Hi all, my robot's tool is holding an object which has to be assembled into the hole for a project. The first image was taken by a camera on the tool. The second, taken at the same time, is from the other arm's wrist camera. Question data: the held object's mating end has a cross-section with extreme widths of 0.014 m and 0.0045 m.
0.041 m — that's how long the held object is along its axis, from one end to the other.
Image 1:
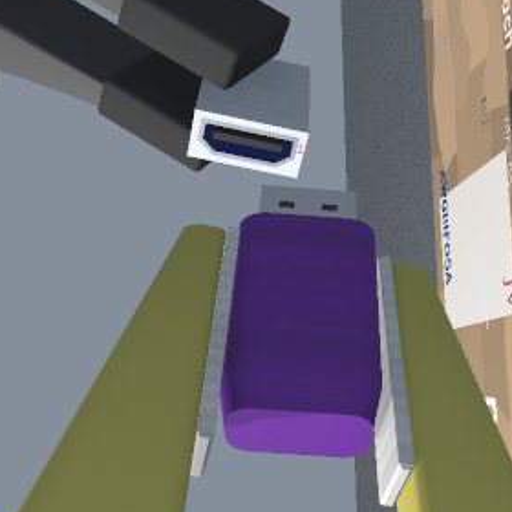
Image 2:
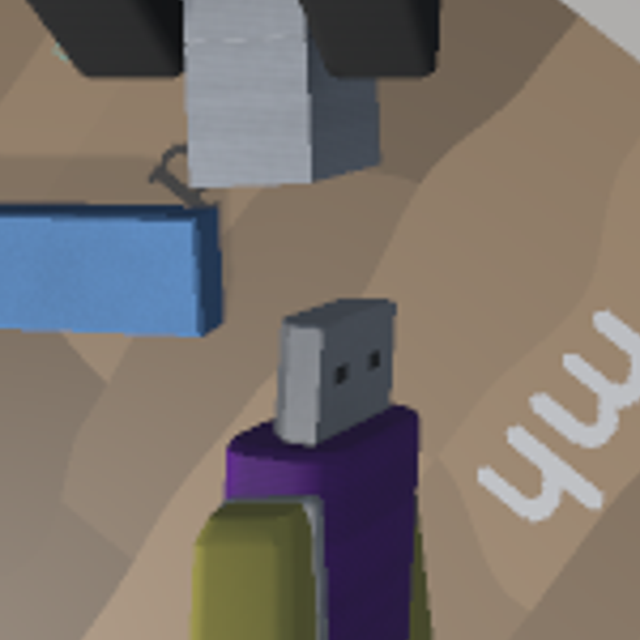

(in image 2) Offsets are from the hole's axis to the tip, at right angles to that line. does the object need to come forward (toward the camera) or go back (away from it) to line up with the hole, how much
forward, 9.7 mm
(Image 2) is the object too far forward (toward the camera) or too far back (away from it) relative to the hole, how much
too far back, 9.7 mm
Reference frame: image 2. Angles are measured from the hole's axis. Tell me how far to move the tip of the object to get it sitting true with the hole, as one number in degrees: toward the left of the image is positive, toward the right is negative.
6°
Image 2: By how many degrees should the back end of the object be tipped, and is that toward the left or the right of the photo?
6°, toward the right.
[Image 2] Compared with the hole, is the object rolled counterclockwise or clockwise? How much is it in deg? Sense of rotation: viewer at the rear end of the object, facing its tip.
9 degrees counterclockwise
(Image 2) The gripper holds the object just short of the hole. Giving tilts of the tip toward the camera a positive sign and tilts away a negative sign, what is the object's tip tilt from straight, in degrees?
+2°
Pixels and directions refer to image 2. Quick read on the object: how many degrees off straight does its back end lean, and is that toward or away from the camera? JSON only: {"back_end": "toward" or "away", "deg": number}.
{"back_end": "away", "deg": 2}
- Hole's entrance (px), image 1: (247, 144)
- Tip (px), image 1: (307, 198)
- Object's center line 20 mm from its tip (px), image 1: (303, 297)
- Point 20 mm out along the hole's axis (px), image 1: (237, 218)
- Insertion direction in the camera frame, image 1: [0.01, -0.60, 0.80]
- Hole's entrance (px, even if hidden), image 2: (291, 175)
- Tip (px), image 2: (335, 310)
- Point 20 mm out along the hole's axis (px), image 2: (303, 448)
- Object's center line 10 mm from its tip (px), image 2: (327, 436)
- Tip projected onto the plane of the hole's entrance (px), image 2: (329, 166)
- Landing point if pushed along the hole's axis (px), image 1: (308, 158)
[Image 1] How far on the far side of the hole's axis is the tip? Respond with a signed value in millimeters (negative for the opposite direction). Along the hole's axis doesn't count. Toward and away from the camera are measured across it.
1.7
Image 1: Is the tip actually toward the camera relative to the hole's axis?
No
